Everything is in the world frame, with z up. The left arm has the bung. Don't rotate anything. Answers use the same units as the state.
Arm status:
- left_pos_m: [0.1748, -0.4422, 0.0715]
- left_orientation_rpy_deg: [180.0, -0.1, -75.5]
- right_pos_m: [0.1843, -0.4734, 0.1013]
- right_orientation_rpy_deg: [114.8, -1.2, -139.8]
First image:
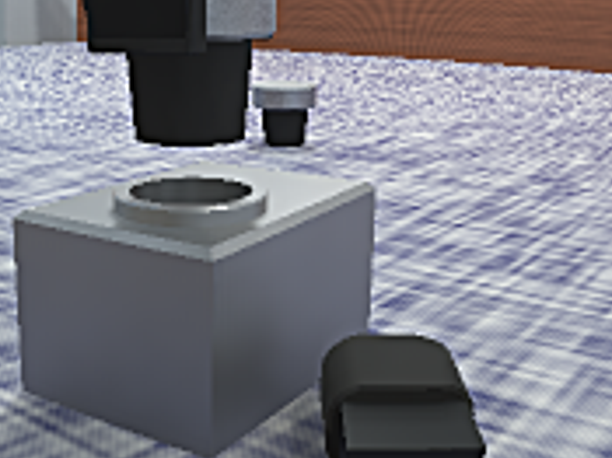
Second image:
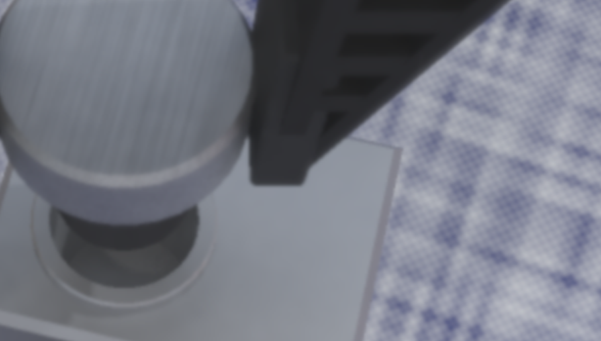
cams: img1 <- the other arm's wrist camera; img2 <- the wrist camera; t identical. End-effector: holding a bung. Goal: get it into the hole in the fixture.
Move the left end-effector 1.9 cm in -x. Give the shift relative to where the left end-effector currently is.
[-0.0190, 0.0000, 0.0000]

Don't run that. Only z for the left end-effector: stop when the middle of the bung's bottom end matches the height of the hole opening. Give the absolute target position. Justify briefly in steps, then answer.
Now at [0.1748, -0.4422, 0.0715]
Move by [0.0000, 0.0000, -0.0106]
x: 0.1748 + 0.0000 = 0.1748
y: -0.4422 + 0.0000 = -0.4422
z: 0.0715 - 0.0106 = 0.0609
=> [0.1748, -0.4422, 0.0609]
